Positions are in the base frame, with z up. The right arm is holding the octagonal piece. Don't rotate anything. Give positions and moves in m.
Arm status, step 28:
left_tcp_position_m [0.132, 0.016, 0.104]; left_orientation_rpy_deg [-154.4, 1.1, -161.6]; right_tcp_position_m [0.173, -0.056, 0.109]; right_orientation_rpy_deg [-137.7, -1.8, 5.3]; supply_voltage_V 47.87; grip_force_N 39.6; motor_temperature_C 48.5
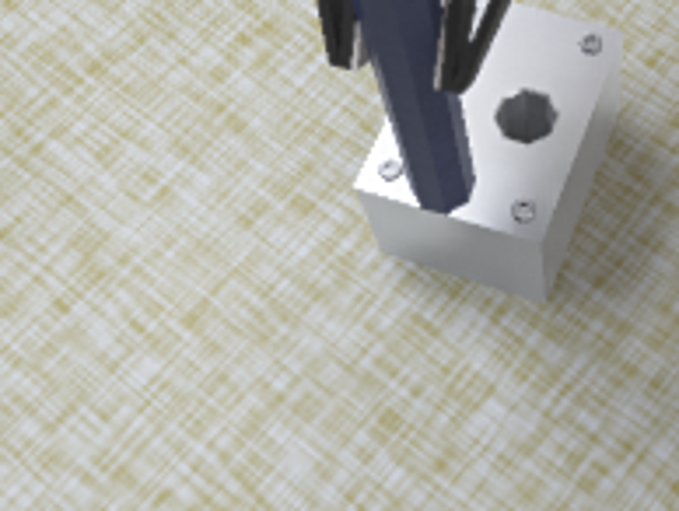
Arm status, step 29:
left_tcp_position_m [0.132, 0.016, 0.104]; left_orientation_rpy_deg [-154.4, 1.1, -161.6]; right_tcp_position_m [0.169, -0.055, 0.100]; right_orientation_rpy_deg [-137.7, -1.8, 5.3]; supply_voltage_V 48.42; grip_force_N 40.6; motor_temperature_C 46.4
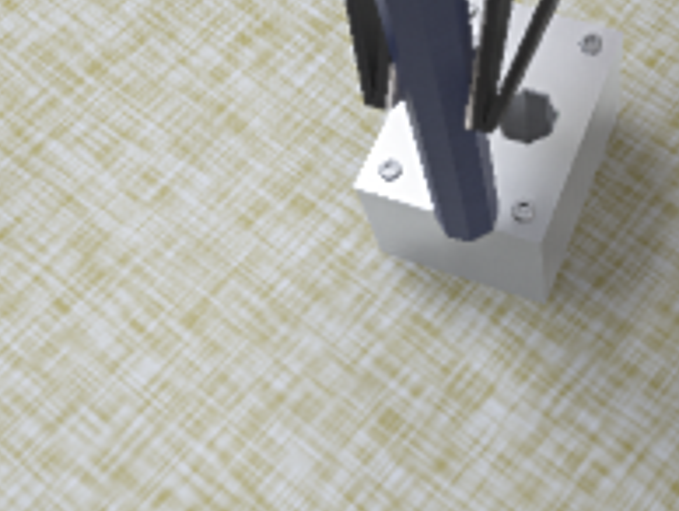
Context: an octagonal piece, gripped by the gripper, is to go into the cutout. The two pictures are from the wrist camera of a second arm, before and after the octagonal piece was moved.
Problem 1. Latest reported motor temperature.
46.4 C
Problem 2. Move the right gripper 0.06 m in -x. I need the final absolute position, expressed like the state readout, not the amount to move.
[0.109, -0.055, 0.100]
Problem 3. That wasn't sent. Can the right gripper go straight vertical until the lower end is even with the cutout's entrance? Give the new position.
[0.169, -0.055, 0.092]
